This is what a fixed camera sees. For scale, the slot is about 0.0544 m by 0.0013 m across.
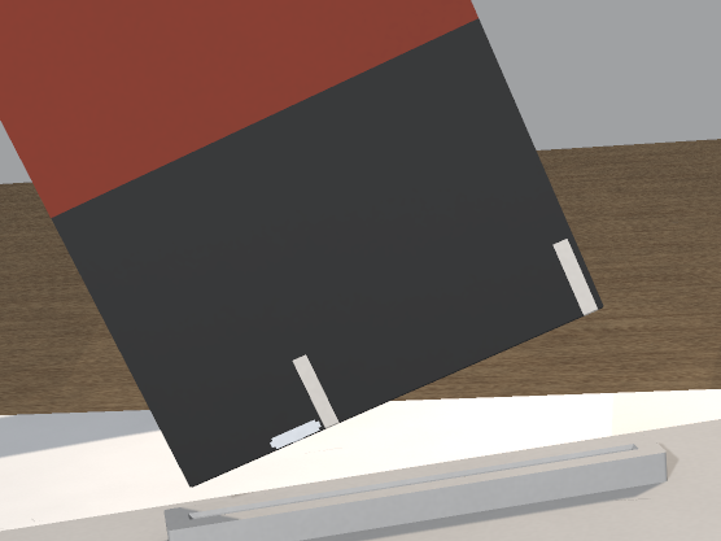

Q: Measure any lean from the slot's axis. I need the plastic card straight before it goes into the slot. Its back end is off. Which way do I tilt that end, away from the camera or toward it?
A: Toward the camera.
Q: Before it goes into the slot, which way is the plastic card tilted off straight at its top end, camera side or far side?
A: Far side
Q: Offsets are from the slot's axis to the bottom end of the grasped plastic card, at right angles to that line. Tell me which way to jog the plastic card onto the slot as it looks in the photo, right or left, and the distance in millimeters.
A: Right, 2 millimeters
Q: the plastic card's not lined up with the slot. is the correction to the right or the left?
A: to the right
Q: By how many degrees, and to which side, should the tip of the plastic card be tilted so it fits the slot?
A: 19° to the left
